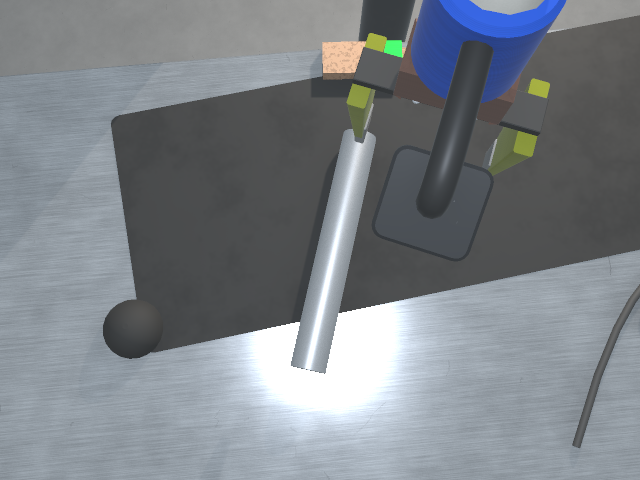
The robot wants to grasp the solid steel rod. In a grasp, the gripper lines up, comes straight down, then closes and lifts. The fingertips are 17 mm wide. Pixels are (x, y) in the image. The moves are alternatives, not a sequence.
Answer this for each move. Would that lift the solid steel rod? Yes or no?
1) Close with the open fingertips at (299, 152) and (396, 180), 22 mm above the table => No
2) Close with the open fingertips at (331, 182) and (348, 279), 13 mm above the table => No
